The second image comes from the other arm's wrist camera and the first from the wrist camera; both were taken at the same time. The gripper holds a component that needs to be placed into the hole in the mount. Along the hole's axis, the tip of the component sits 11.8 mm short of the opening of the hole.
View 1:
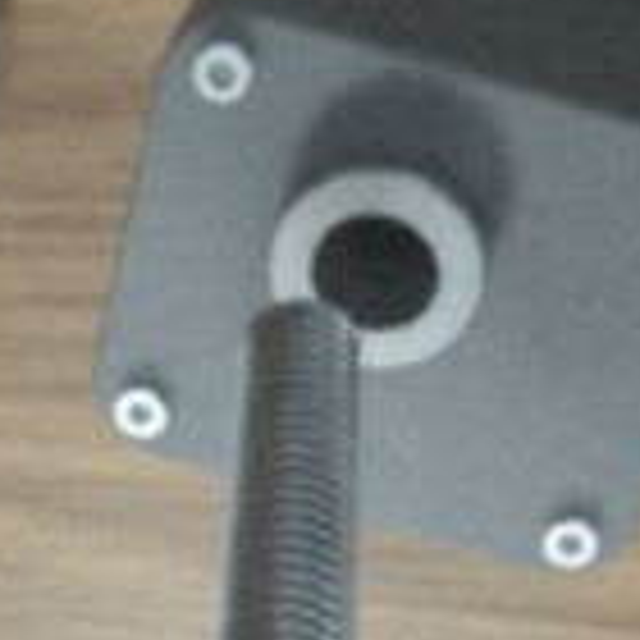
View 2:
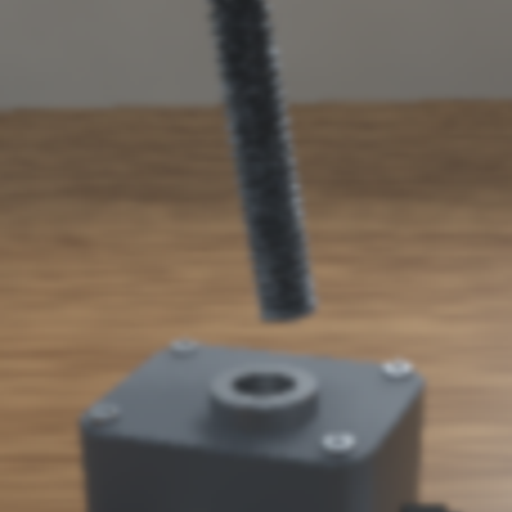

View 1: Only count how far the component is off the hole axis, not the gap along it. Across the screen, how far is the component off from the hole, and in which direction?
3.9 mm to the left
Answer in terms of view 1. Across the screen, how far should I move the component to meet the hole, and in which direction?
3.9 mm to the right
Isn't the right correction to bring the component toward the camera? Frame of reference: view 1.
Yes
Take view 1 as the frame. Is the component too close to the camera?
No.
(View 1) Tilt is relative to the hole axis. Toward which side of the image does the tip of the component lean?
Left
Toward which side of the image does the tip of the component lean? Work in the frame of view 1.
Left
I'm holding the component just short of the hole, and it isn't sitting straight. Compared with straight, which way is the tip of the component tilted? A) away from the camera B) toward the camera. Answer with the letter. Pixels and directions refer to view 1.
A
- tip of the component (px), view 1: (300, 347)
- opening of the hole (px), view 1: (374, 273)
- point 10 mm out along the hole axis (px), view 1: (355, 334)
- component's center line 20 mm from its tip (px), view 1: (293, 487)
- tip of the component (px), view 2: (288, 314)
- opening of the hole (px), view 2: (263, 384)
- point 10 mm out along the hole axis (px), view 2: (262, 326)
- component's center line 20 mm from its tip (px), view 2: (268, 190)
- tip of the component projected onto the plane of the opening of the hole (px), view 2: (288, 383)
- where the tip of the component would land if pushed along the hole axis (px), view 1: (325, 275)
